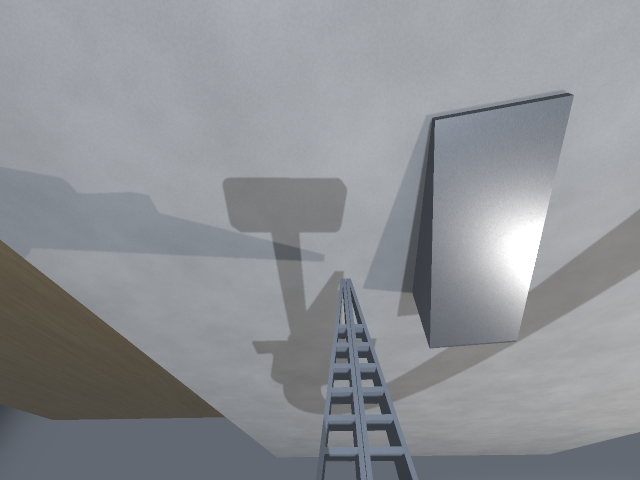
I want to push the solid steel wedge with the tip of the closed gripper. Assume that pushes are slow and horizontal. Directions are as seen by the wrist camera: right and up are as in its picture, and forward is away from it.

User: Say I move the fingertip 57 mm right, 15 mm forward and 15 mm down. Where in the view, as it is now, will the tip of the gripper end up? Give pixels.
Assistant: [434, 302]

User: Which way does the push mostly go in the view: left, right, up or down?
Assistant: right

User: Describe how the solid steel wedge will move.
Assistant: It slides, and turns counterclockwise by about 15° (seen from above).

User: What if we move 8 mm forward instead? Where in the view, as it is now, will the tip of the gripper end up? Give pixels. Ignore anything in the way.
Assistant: [343, 279]

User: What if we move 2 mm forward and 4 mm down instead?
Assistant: [345, 288]

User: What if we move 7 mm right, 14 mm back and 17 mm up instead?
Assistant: [361, 252]

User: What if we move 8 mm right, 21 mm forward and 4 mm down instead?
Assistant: [354, 282]
